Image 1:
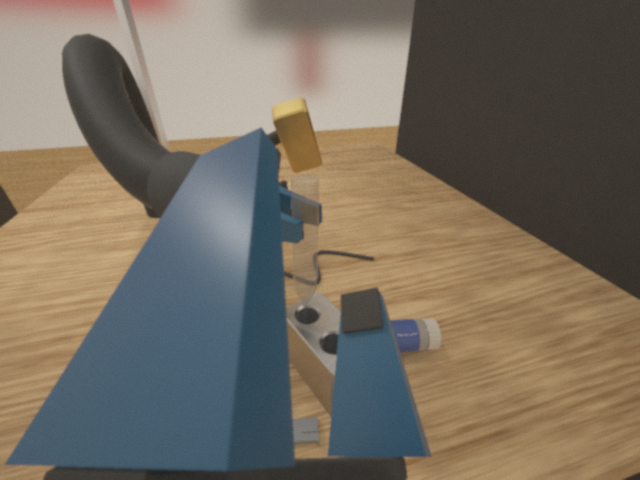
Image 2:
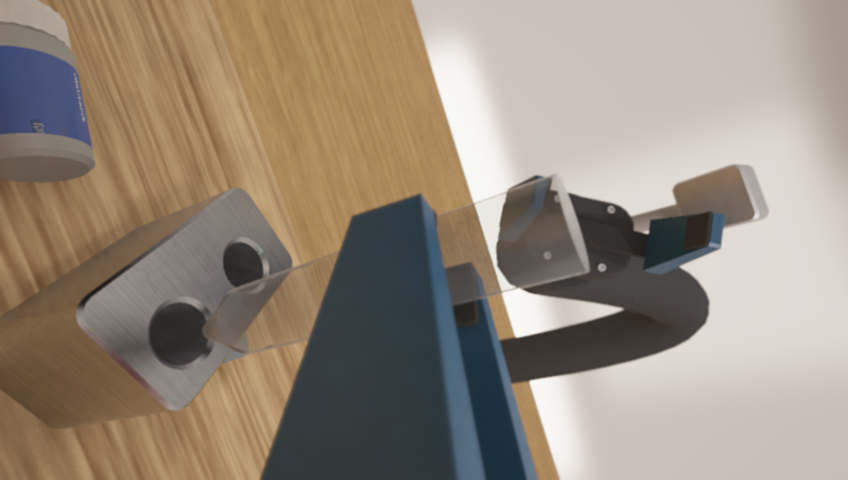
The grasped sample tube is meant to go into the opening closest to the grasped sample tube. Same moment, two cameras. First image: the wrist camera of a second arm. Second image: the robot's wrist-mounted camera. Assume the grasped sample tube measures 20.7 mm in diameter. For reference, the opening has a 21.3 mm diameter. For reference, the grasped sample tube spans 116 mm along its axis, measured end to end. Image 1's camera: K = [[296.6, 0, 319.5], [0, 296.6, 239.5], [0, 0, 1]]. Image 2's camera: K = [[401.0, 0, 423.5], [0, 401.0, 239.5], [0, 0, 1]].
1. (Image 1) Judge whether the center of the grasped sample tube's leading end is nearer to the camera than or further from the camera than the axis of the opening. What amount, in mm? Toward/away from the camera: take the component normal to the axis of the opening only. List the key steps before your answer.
Image 1: tip at (305,303), opening at (307,314)
Image 2: tip at (210,330), opening at (184,332)
Let g be the gap along the axis, d the offset away from image 1's camera, and s the offset to the right in image 1
s ≈ -1.6 mm
In image 1 it looks 9.8 mm out along the axis: 0.69 g + 0.73 d = 9.8
In image 2 it looks 6.9 mm out along the axis: 0.61 g - 0.8 d + 0.01 s = 6.9
Solving: g = 12.9 mm, d = 1.2 mm
Answer: 1.2 mm further

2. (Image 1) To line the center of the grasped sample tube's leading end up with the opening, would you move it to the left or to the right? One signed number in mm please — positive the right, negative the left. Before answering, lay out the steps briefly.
Tip at (305,303), opening at (307,314)
Gap along the axis ≈ 13.0 mm
Pushed straight in, it lands at (305,313)
Its miss has a component of 1.7 px to the left
Scale that way ≈ 1.07 px/mm
Offset = 1.7 / 1.07 = 1.6 mm
Answer: 1.6

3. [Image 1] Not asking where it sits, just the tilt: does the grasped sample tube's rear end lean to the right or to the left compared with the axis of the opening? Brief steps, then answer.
Tip at (305,303)
50 mm back along its center line: (305,255)
If it were straight, that would be at (303,259)
The difference has a component of 1.8 px to the right
At about 1.21 px/mm, that's 1.8 / 1.21 = 1.5 mm
Its rear end leans asin(1.5 / 50) = 2° that way, so its tip points to the left
Answer: Right

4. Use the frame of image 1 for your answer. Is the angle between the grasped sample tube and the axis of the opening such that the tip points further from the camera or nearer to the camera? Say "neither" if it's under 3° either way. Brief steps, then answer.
Tip at (305,303)
50 mm back along its center line: (305,255)
If it were straight, that would be at (303,259)
The difference has a component of 3.3 px further from the camera
At about 0.71 px/mm, that's 3.3 / 0.71 = 4.6 mm
Its rear end leans asin(4.6 / 50) = 5° that way, so its tip points nearer to the camera
Answer: Nearer
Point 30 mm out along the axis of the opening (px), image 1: (306,290)
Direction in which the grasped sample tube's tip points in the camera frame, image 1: [-0.02, 0.89, 0.45]
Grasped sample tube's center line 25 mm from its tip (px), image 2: (262,315)
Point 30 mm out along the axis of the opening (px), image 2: (251,315)
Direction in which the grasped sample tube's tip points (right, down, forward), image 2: [-0.86, 0.29, 0.43]
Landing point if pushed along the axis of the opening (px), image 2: (182,337)
